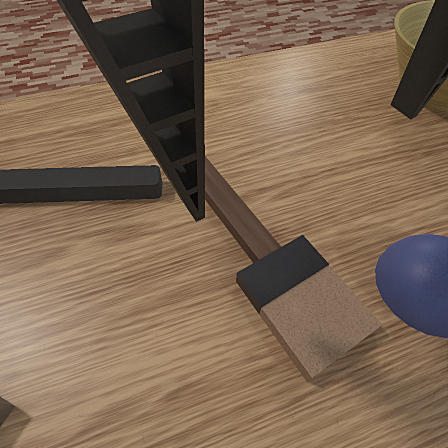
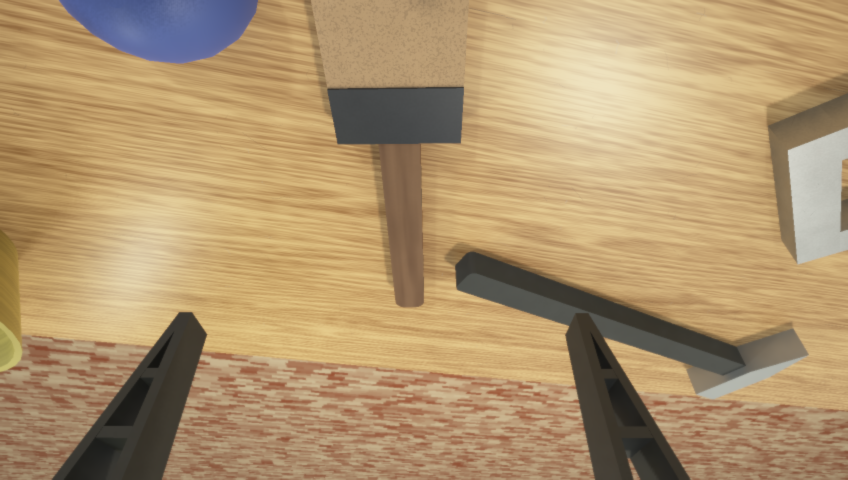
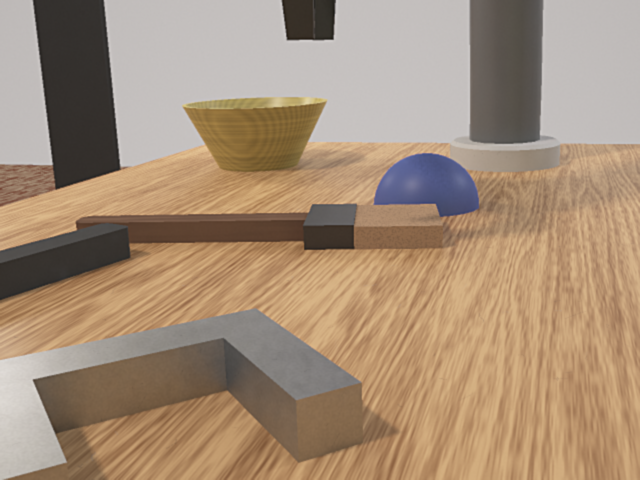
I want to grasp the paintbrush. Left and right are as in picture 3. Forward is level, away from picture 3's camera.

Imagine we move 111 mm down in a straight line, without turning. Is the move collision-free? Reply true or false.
false
